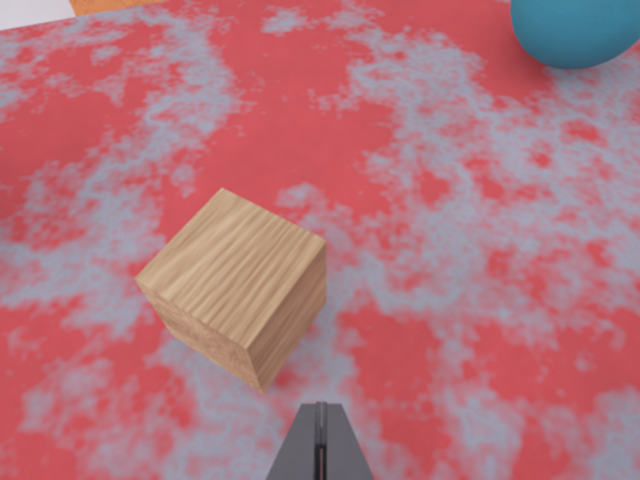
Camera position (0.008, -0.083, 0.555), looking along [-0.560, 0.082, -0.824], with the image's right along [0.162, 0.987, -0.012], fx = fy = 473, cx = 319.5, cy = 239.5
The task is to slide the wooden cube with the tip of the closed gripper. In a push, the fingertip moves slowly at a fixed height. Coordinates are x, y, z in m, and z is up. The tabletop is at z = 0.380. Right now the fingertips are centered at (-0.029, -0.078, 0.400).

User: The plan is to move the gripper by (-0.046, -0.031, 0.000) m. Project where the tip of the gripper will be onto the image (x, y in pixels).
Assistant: (215, 305)

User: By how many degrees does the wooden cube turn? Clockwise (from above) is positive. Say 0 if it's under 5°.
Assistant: 42
